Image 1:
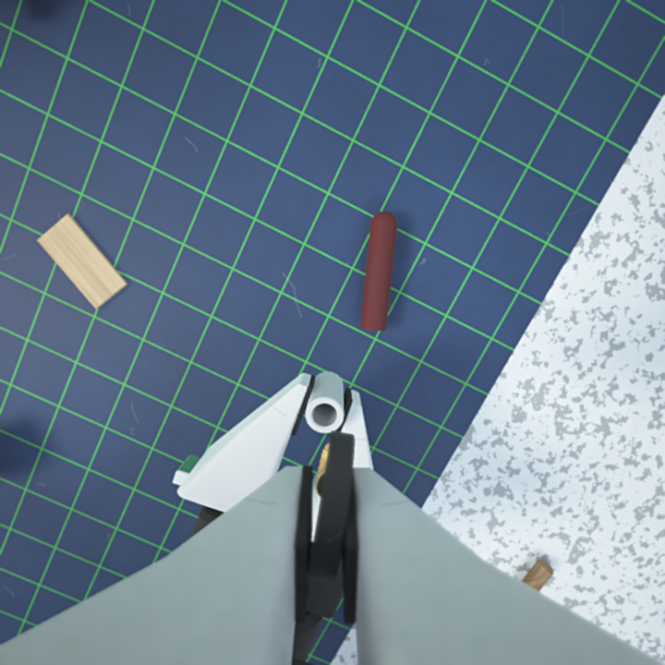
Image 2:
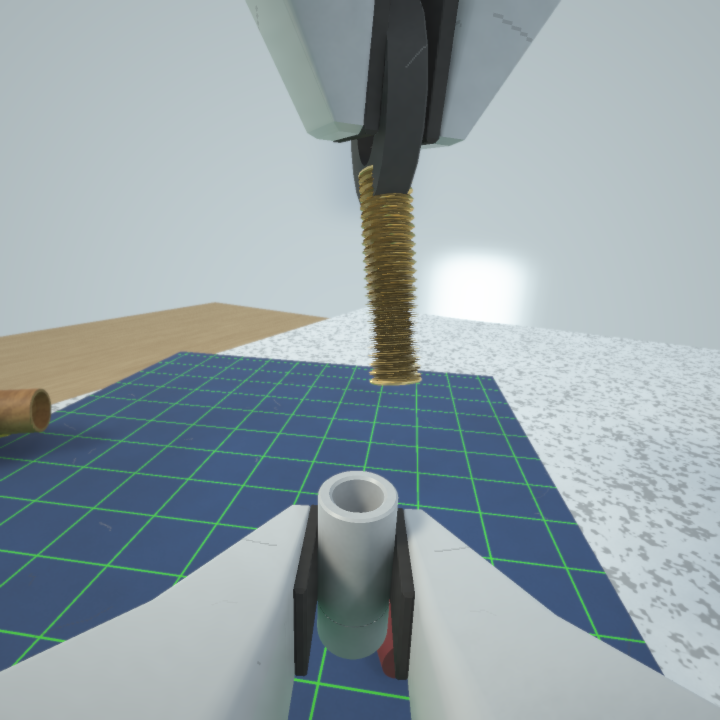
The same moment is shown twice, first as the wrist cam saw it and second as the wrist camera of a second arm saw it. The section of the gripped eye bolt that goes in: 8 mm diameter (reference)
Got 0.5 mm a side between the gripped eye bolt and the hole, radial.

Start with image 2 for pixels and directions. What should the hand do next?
Swing the gripped eye bolt's rear end 6° to the right and 15° toward the viewer, pivoting on its tip. Shift the gripped eye bolt 5 mm to the left and 1 mm away from the viewer. Then push it straight in.
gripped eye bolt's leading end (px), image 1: (335, 454)
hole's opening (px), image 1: (324, 415)
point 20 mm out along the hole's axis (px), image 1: (322, 442)
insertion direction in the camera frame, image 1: [0.02, -0.20, 0.98]
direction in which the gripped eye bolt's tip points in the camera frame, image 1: [0.02, 0.09, 1.00]
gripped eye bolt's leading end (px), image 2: (395, 382)
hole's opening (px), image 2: (358, 492)
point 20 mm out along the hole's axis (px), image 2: (363, 384)
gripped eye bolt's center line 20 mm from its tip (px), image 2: (388, 246)
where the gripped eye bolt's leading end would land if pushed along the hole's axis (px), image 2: (387, 499)
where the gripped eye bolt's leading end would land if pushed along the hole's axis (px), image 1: (336, 423)
